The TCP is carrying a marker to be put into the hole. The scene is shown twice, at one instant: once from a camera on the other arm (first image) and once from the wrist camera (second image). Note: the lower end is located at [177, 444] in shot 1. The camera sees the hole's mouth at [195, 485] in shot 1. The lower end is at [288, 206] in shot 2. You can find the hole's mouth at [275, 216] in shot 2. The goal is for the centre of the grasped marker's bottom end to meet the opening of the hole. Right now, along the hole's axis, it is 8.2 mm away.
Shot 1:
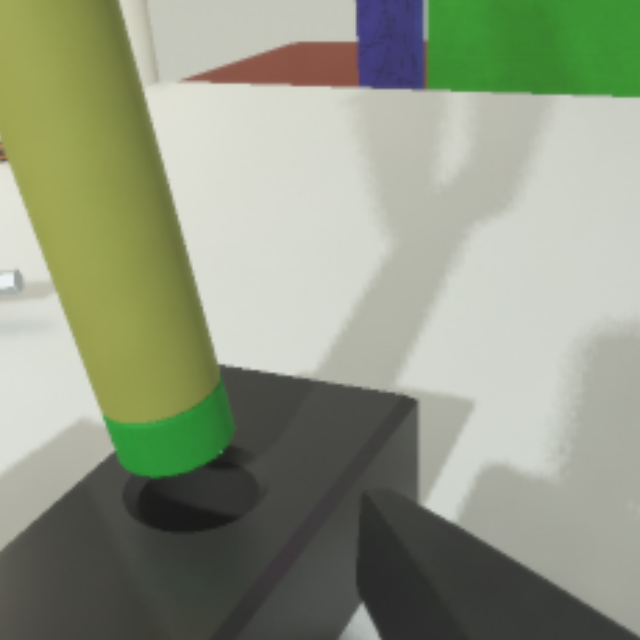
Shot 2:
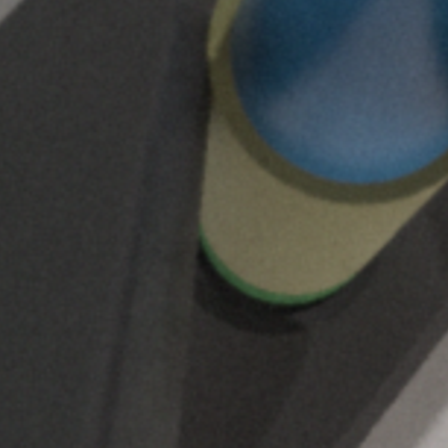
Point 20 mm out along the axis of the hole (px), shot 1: [176, 376]
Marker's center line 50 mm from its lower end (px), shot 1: [73, 122]
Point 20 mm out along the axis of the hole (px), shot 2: [265, 189]
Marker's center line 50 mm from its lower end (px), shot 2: [329, 115]
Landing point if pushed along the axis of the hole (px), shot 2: [291, 217]
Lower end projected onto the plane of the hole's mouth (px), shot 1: [185, 486]
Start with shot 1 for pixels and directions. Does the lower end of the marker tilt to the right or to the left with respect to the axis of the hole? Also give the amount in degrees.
Right, 6°
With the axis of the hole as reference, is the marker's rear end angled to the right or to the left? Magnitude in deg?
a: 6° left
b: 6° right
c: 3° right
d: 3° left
a
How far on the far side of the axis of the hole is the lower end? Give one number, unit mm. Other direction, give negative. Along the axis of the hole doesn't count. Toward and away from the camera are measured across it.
0
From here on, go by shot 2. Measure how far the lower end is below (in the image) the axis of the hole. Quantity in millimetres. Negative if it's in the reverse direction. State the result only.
0
